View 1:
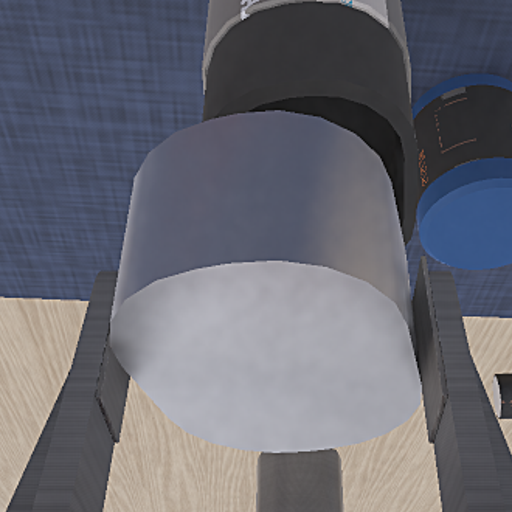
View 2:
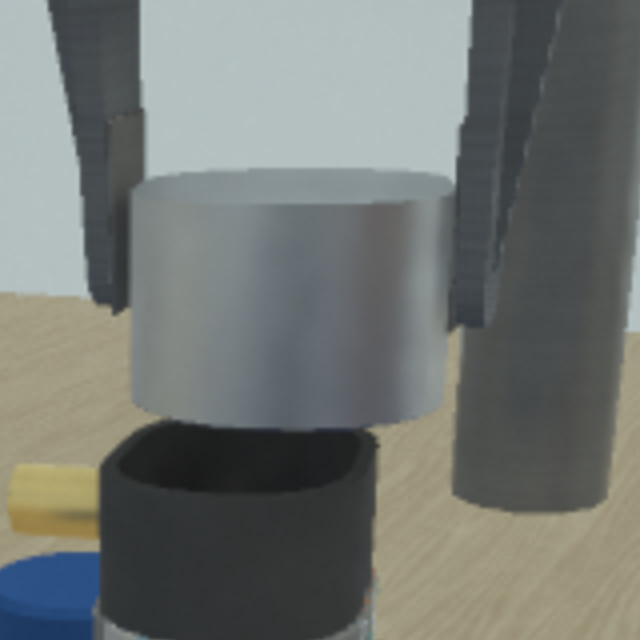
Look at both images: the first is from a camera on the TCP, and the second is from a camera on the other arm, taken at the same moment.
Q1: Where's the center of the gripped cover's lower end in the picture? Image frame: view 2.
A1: (286, 384)
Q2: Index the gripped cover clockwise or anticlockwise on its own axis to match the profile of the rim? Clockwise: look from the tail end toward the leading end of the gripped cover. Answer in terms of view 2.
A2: clockwise
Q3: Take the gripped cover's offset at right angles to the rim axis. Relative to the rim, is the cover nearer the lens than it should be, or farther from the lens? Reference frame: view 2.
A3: Nearer
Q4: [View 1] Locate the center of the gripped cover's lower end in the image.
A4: (277, 239)
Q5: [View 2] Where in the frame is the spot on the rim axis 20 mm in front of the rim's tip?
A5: (245, 328)
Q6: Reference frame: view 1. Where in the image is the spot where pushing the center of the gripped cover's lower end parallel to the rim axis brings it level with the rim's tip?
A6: (277, 195)
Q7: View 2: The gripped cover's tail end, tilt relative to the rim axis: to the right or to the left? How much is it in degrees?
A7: 0°
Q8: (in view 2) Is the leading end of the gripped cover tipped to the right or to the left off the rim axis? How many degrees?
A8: 0°
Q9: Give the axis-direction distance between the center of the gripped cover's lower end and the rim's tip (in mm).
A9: 11.7
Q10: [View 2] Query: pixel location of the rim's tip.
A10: (242, 452)
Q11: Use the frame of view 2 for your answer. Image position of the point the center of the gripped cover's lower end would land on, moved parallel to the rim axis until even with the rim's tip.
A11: (284, 456)
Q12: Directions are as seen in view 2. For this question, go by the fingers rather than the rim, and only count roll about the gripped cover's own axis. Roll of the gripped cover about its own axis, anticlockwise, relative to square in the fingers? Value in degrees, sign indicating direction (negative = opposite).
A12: 14
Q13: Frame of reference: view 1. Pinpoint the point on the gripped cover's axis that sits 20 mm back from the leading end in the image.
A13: (276, 325)
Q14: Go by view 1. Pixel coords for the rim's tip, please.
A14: (313, 197)
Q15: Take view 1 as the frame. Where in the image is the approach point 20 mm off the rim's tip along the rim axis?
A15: (315, 275)
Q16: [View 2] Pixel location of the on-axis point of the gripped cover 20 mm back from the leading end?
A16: (290, 255)
